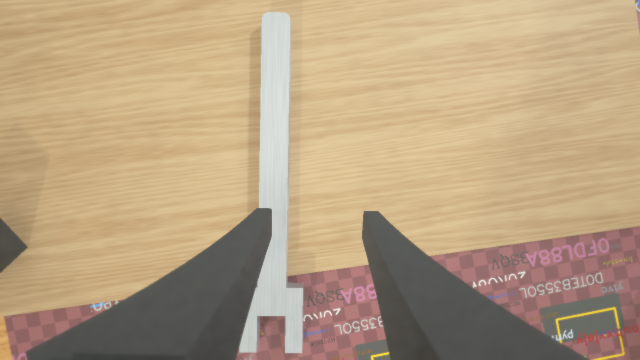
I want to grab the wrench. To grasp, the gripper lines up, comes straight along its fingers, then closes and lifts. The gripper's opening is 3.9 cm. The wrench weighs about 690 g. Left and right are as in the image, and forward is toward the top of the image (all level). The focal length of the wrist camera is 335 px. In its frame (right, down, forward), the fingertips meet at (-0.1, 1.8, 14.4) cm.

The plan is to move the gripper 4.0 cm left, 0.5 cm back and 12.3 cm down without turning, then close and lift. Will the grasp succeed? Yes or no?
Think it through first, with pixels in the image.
Open fingertips: (242, 207) and (291, 209)
Their height above the table: 0.9 cm
Way in: clear.
The fingers overlap it by 0.6 cm from their tips.
Width at the pads: 2.2 cm
Once gripped, the pads press on it head-on.
Weight: about 690 g
Center of mass: (274, 197)
The pads can hold that.
Answer: Yes

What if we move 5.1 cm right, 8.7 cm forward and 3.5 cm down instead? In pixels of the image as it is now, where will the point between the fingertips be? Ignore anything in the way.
(411, 51)

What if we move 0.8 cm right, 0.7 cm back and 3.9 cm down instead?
(333, 227)

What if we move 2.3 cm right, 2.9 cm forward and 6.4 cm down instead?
(355, 162)

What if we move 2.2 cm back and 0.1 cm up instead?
(317, 273)

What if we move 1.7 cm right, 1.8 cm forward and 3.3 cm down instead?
(350, 181)

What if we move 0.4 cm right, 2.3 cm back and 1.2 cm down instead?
(325, 267)

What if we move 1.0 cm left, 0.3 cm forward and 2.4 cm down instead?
(296, 210)
